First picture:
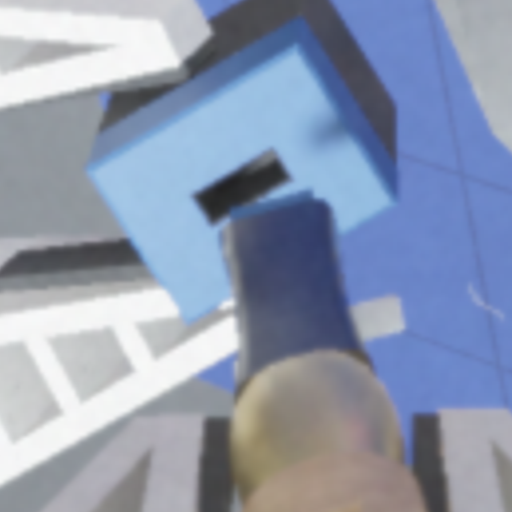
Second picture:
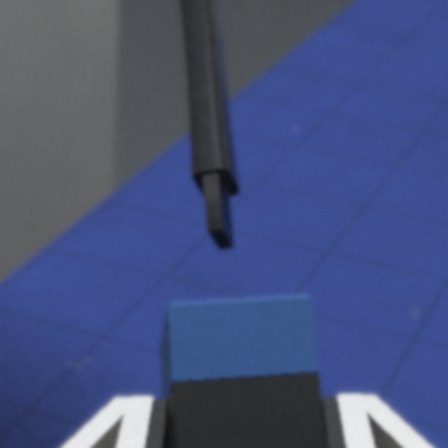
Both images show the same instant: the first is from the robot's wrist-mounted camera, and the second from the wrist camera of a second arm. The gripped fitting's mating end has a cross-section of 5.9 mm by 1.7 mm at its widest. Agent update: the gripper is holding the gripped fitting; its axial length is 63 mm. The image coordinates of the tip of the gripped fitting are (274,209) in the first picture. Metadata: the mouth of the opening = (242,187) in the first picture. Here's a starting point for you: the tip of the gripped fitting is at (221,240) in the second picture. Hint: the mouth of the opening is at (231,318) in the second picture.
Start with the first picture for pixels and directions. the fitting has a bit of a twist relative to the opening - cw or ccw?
cw
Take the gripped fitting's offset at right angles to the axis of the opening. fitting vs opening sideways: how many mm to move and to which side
2.5 mm, left
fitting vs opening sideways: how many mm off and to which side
2.5 mm, right
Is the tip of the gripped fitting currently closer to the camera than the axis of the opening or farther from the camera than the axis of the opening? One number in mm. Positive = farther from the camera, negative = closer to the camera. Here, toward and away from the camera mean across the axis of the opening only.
-2.1
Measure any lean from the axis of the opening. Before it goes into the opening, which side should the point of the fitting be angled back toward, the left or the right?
It should be angled back toward the right.
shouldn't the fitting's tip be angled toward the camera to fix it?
yes
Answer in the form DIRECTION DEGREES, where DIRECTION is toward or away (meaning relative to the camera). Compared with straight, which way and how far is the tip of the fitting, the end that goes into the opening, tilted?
away 4
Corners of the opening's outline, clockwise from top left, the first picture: (193,196), (272,150), (290,179), (212,224)
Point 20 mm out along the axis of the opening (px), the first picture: (226,293)
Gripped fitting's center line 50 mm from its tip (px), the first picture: (328,509)
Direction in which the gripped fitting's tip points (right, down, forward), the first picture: [-0.10, -0.09, 0.99]
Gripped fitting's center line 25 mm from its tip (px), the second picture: (204,44)
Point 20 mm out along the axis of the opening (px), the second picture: (217,139)
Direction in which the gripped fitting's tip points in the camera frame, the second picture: [0.10, 0.86, -0.51]
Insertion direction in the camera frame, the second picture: [0.09, 0.91, -0.41]
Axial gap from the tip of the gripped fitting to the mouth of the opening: 9.4 mm
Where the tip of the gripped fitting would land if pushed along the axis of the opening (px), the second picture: (227,325)
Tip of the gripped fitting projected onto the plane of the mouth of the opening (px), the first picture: (278,164)
